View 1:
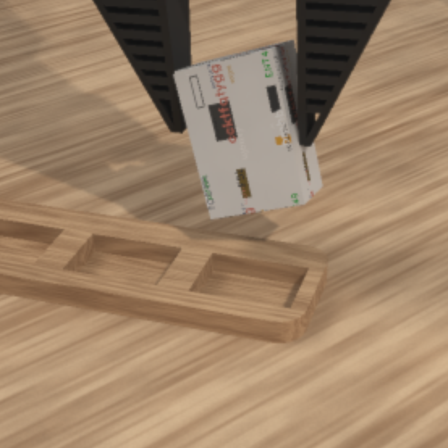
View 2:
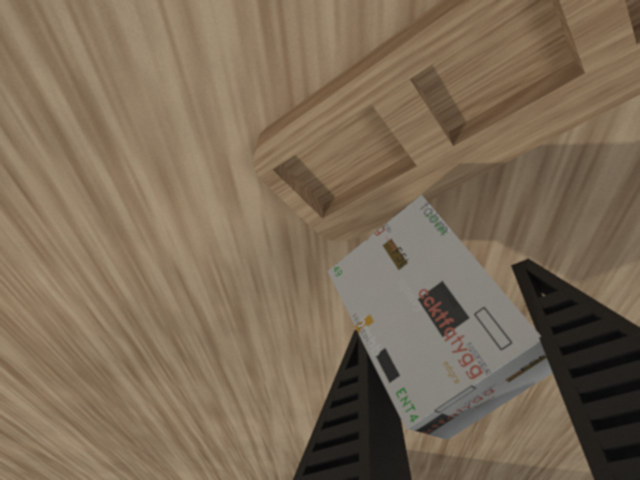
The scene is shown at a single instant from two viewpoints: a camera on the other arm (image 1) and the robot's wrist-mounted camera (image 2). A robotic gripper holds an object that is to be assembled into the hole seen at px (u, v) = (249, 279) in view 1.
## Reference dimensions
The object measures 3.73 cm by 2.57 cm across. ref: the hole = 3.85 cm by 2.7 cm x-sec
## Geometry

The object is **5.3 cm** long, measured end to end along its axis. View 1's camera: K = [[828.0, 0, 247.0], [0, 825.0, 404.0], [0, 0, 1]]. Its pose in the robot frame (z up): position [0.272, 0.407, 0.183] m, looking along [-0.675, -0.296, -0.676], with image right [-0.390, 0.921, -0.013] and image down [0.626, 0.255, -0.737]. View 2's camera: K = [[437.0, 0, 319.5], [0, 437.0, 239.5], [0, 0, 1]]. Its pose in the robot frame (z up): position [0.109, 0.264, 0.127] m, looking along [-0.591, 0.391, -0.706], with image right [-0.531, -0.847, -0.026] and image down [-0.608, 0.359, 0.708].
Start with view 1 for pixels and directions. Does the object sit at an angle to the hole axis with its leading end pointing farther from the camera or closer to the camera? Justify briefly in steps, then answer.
If it were straight, the object would be seen about 61° from end-on
It's seen about 79° from end-on
Its back end leans 79 - 61 = 18° farther from the camera, so its leading end points closer to the camera
Answer: closer

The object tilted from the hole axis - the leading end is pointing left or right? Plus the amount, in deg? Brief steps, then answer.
Leading end at [267, 203]
50 mm back along its center line: [236, 64]
If it were straight, that would be at [267, 70]
The difference has a component of 32.0 px left
At about 2.89 px/mm, that's 32.0 / 2.89 = 11.1 mm
Its back end leans asin(11.1 / 50) = 13° that way, so its leading end points right
Answer: 13° right

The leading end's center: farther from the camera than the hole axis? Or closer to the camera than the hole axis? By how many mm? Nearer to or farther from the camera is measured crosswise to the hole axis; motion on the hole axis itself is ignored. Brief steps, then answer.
View 1: leading end at [267, 203], hole at [249, 279]
View 2: leading end at [392, 250], hole at [344, 167]
Let g be the gap along the axis, d the offset away from view 1's camera, and s the offset to the right in view 1
s ≈ 6.8 mm
In view 1 it looks 28.5 mm out along the axis: 0.83 g + 0.56 d - 0.01 s = 28.5
In view 2 it looks 15.0 mm across the axis (right is positive): 0.78 d - 0.63 s = 15.0
Solving: g = 17.7 mm, d = 24.7 mm
Answer: 24.7 mm farther
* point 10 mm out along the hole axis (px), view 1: [249, 256]
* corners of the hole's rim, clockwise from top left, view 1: [212, 252], [309, 268], [290, 308], [188, 290]
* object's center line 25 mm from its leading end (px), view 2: [430, 308]
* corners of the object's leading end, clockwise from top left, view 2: [327, 270], [421, 194], [452, 231], [367, 297]
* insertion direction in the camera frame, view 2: [0.03, -0.71, 0.71]
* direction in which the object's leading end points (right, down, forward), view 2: [-0.34, -0.66, 0.67]
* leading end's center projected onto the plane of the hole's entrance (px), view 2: [387, 214]
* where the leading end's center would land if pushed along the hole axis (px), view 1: [267, 243]
